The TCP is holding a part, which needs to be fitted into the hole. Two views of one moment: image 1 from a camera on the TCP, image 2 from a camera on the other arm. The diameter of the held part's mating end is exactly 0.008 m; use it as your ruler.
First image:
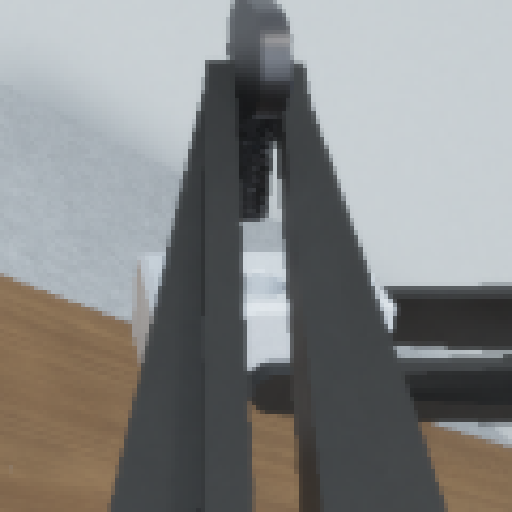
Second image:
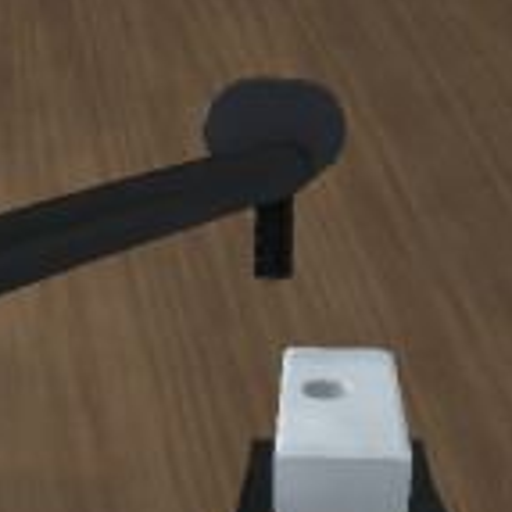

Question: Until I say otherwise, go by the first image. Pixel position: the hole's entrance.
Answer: [261, 283]
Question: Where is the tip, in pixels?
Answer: [245, 213]
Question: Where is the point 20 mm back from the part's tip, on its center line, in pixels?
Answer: [254, 103]
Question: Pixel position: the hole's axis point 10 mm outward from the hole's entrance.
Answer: [267, 236]
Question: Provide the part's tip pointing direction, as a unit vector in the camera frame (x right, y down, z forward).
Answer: [-0.05, 0.96, 0.28]
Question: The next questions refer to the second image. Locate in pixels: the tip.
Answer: [272, 275]
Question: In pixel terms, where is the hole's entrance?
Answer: [325, 388]
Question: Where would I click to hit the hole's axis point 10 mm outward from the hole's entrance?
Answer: [327, 339]
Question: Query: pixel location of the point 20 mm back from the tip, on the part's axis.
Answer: [274, 171]
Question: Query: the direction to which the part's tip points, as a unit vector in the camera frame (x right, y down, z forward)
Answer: [-0.01, 0.90, 0.44]
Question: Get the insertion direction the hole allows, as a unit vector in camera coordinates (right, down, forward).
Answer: [-0.01, 0.89, 0.45]
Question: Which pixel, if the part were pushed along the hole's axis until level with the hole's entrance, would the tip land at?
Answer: [271, 371]
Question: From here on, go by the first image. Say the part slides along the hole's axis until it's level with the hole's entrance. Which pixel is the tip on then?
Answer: [234, 313]
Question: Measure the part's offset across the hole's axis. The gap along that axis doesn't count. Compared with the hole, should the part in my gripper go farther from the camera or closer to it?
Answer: It should go farther from the camera.
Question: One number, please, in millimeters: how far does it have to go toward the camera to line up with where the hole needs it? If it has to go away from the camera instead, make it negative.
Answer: -12.2 mm
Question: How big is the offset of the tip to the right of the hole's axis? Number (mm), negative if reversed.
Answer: -4.2
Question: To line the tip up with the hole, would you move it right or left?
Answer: Right
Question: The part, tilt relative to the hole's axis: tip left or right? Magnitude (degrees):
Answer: 1° right
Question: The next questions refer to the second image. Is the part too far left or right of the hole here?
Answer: left
